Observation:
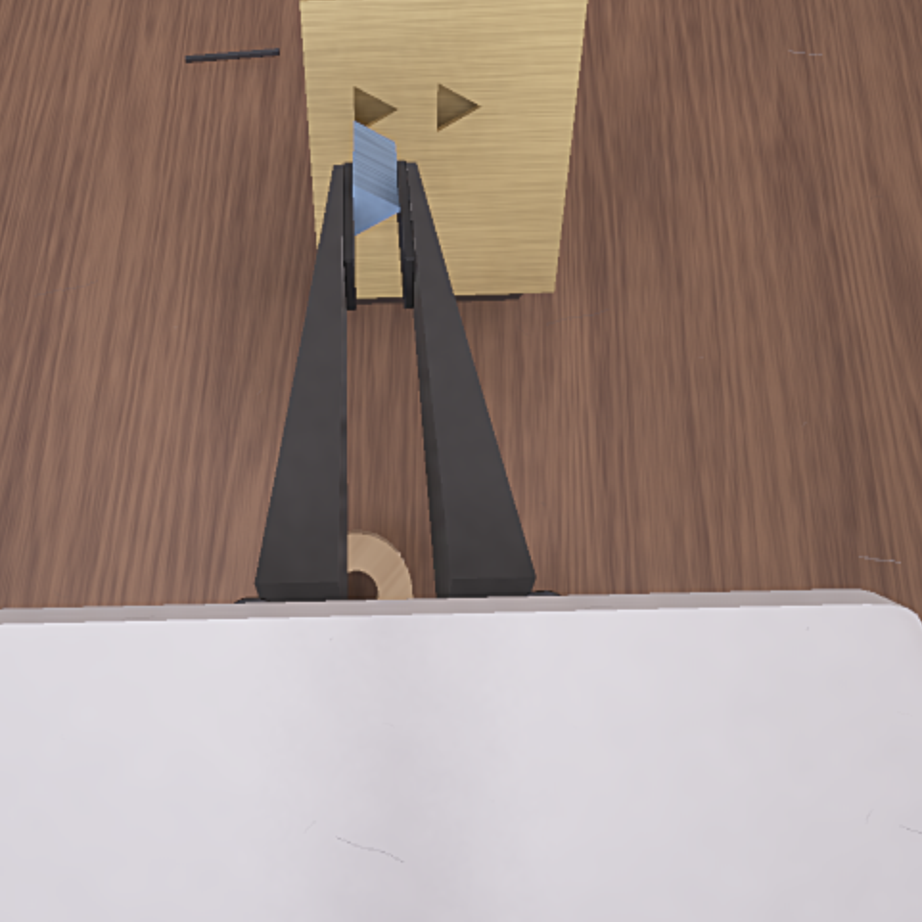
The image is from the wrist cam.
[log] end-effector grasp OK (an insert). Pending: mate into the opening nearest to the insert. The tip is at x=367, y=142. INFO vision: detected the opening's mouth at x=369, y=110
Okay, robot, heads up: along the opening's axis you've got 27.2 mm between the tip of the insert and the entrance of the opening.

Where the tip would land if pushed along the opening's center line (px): x=366, y=111
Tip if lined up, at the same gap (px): x=370, y=141
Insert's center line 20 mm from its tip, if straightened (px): x=369, y=171

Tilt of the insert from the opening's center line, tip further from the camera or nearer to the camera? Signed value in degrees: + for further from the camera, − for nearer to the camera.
0
